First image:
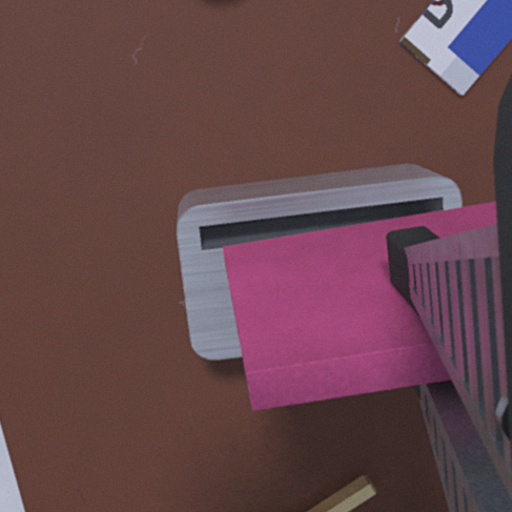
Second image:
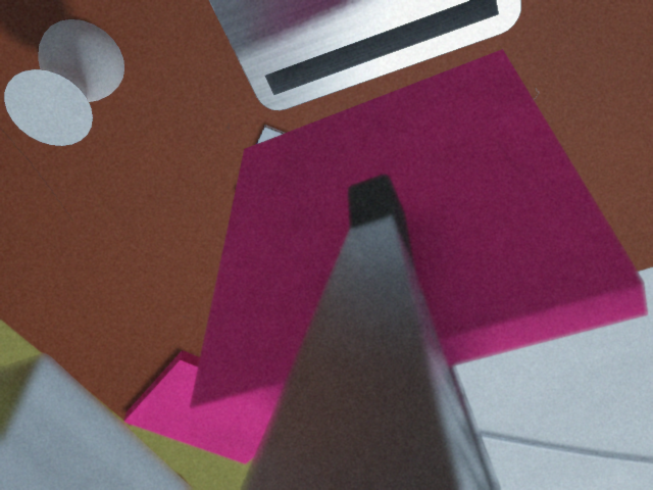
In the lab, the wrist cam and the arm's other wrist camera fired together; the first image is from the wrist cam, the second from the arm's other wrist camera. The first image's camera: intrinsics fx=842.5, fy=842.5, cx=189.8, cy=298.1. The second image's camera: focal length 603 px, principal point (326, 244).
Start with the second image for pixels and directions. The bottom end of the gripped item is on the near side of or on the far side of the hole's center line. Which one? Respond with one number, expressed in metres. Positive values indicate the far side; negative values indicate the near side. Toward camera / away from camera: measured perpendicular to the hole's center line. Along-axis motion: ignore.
0.0025

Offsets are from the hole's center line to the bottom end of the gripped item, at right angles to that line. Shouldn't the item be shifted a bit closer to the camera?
Yes

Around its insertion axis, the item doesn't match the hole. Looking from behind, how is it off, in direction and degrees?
Counter-clockwise by 3°

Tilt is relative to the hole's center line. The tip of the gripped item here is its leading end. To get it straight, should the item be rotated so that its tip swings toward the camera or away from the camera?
Toward the camera

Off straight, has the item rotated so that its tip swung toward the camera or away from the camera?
Away from the camera

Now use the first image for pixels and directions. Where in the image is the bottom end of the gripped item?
(362, 236)

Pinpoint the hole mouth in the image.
(321, 223)

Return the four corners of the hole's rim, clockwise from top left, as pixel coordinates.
(198, 226), (442, 196), (444, 221), (201, 250)

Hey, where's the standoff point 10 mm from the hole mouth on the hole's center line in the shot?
(327, 230)

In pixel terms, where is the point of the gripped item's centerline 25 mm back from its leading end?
(388, 264)

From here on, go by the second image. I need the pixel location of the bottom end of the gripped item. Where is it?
(370, 112)

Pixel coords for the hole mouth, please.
(378, 45)

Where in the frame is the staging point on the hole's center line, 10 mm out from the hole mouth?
(381, 61)

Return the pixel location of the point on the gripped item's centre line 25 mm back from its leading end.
(377, 168)

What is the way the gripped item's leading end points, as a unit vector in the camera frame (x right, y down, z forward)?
[0.00, -0.63, 0.78]

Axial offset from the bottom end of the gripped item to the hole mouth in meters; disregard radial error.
0.0304 m

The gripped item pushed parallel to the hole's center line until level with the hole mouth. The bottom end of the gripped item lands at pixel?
(362, 58)

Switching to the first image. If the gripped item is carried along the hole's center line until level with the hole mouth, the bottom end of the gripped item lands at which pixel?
(339, 214)
